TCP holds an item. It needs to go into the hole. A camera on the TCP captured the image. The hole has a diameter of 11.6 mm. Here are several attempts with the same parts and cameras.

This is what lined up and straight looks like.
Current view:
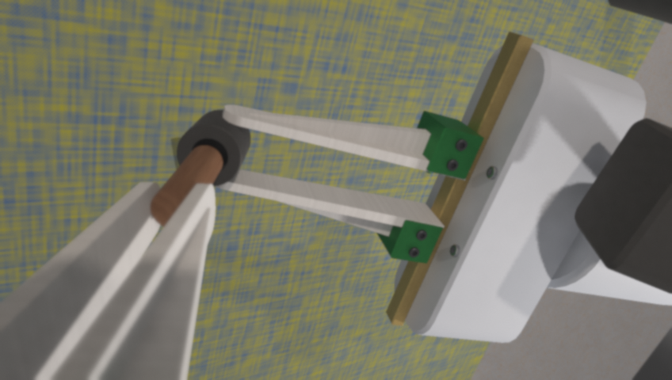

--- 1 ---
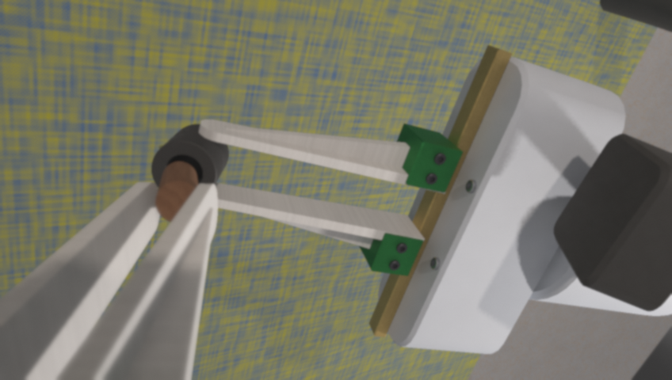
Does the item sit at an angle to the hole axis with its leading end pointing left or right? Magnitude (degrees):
Left, 15°
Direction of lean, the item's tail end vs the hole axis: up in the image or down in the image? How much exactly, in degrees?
Up, 10°
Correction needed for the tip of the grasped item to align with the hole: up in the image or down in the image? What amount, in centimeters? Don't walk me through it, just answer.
Up, 0.02 cm
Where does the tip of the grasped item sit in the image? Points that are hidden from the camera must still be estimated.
(179, 177)
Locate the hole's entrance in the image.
(184, 172)

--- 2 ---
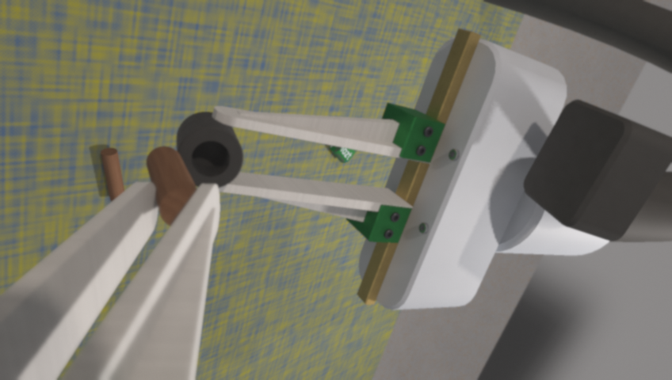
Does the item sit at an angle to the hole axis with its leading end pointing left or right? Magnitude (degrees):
Left, 7°
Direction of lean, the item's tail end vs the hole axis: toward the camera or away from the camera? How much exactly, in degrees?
0°
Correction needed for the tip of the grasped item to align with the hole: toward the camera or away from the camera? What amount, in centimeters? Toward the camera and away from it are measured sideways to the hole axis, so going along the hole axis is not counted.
Away, 0.08 cm
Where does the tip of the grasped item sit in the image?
(164, 162)
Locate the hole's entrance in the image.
(210, 159)
